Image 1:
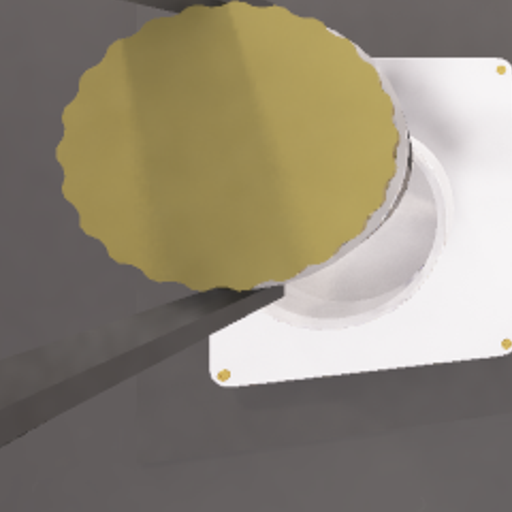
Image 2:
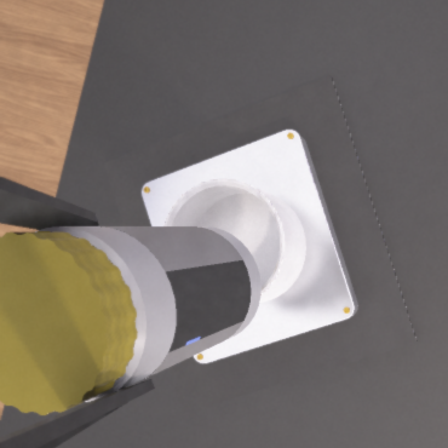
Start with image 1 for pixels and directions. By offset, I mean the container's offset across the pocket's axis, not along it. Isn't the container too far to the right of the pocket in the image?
No

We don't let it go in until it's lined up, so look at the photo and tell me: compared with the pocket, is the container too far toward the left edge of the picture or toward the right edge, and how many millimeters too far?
Toward the left edge, 1 mm

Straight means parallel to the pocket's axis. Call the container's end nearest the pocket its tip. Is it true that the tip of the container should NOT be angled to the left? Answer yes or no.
yes

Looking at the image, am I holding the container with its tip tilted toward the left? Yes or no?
Yes

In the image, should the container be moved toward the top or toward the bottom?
Bottom

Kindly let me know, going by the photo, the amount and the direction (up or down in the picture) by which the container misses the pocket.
Up, 24 mm

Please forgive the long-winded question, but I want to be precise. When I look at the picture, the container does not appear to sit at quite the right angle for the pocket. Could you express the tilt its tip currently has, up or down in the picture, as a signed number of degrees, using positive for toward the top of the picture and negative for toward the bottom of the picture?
-3.9°

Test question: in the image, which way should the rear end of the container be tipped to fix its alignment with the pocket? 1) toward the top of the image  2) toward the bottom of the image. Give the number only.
2
